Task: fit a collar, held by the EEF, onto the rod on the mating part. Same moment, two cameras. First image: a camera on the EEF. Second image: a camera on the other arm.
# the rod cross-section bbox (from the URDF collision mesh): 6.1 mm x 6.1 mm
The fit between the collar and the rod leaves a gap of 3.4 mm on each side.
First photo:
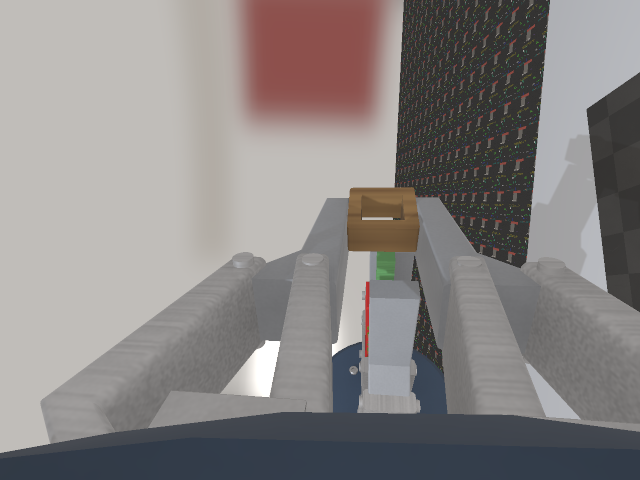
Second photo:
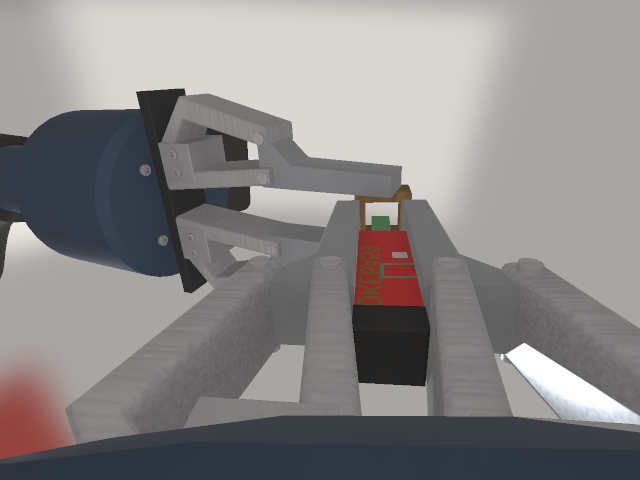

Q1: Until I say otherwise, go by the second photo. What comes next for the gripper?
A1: It's lined up and straight, so push it straight on.

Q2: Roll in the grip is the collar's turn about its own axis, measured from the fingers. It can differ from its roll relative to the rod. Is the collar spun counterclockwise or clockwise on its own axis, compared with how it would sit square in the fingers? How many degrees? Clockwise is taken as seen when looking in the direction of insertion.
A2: 0.0 deg

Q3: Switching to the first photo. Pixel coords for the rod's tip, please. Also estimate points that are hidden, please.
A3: (386, 254)

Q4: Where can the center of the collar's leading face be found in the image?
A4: (381, 230)

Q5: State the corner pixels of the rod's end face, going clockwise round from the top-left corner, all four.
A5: (376, 248), (394, 248), (395, 261), (377, 261)

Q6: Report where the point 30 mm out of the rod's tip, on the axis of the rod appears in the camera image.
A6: (390, 180)

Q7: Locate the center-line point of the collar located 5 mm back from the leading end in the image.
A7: (381, 218)

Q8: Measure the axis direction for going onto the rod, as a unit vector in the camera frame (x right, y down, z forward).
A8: [0.08, 0.74, 0.67]

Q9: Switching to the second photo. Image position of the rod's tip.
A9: (380, 224)

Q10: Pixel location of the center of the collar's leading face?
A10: (382, 218)

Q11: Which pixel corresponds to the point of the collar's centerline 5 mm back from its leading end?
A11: (382, 214)

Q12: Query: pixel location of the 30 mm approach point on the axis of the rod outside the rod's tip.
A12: (378, 197)

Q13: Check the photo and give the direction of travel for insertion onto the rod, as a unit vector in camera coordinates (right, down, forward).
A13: [-0.12, 0.42, -0.90]

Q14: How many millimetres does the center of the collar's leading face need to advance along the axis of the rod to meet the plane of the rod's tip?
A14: 10.2 mm

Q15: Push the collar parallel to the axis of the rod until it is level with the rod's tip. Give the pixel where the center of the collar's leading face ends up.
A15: (383, 229)

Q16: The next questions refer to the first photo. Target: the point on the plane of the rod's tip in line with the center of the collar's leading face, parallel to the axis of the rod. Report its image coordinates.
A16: (380, 252)
